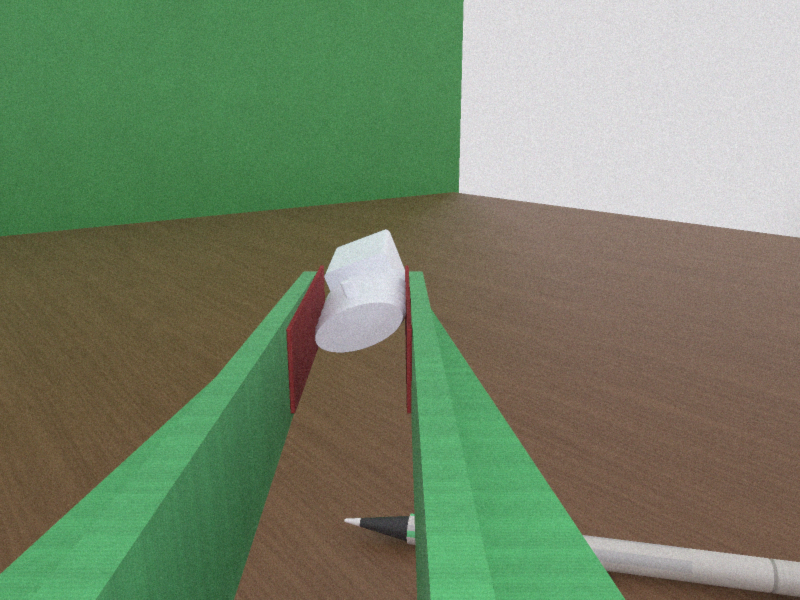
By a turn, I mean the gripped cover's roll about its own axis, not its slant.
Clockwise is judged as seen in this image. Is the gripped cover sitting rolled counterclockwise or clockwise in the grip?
Counterclockwise

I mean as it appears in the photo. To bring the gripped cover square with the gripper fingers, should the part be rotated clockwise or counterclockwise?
Clockwise
